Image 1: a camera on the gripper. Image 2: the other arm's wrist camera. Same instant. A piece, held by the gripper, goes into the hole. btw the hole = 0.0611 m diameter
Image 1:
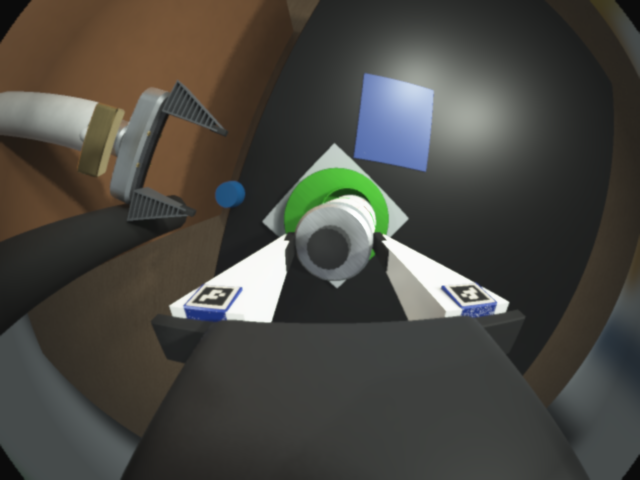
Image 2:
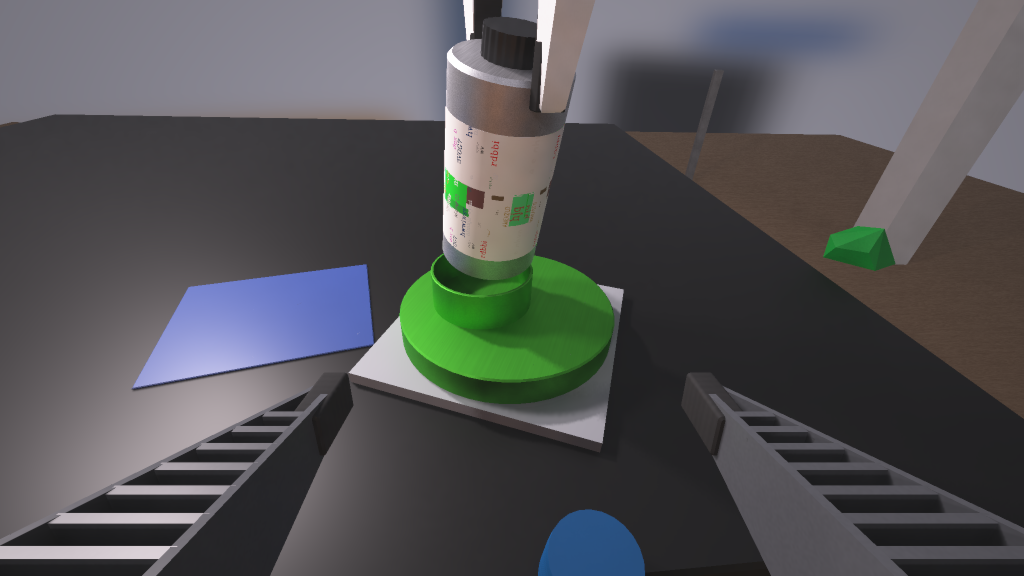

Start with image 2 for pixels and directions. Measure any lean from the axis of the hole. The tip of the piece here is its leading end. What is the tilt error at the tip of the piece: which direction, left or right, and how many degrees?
Left, 5°
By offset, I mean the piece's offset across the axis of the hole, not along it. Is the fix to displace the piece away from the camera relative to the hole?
No
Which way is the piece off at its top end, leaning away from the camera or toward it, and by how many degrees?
Toward the camera, 12°
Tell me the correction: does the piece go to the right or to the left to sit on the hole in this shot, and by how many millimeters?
To the left, 4 millimeters
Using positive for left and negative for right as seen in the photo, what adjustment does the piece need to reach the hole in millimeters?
+4 mm
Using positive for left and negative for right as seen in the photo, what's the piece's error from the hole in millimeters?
-4 mm
